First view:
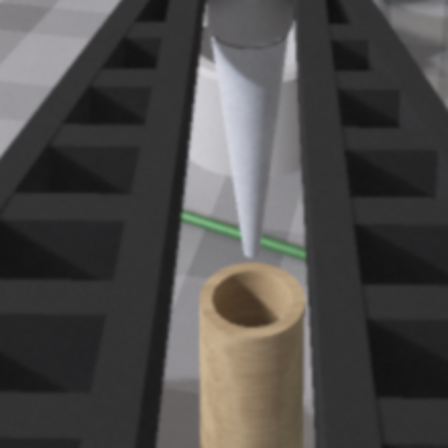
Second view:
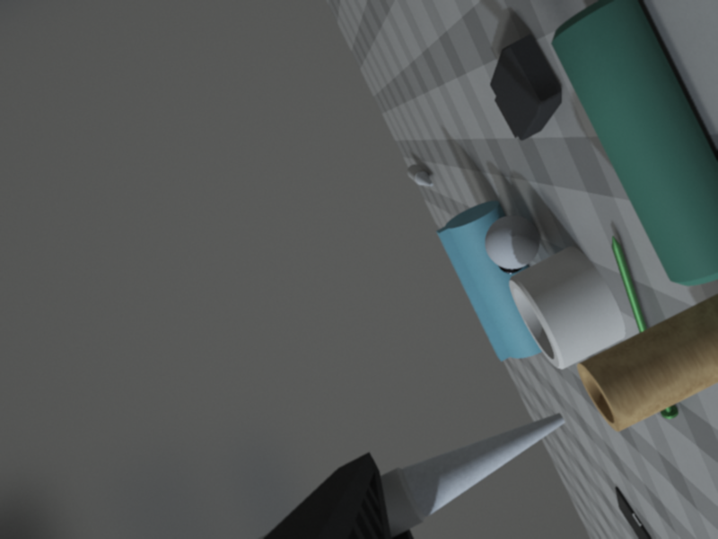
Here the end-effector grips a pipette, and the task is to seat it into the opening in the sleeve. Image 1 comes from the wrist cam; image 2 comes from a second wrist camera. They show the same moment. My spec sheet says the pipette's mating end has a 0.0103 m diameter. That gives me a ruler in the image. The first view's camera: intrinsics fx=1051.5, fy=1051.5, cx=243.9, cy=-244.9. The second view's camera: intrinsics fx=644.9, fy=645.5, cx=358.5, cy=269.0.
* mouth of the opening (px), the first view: [252, 298]
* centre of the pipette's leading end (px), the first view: [251, 252]
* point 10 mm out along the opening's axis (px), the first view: [252, 235]
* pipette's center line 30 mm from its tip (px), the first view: [250, 50]
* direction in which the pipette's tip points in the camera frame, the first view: [0.01, 0.98, 0.19]
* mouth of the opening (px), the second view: [597, 397]
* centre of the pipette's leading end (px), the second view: [562, 417]
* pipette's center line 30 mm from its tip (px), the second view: [427, 485]
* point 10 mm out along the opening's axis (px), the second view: [552, 419]
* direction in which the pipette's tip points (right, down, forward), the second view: [0.88, -0.47, -0.05]
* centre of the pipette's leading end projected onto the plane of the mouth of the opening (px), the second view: [599, 398]
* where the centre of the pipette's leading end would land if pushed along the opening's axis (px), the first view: [251, 305]
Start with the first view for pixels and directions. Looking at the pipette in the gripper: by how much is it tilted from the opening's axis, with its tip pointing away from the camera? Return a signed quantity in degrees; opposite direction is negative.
-1
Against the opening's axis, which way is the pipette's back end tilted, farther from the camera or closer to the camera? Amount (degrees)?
farther, 1°
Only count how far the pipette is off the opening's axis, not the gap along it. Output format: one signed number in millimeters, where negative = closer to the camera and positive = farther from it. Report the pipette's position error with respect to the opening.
-1.3
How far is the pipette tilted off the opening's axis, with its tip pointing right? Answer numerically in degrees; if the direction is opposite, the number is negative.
0
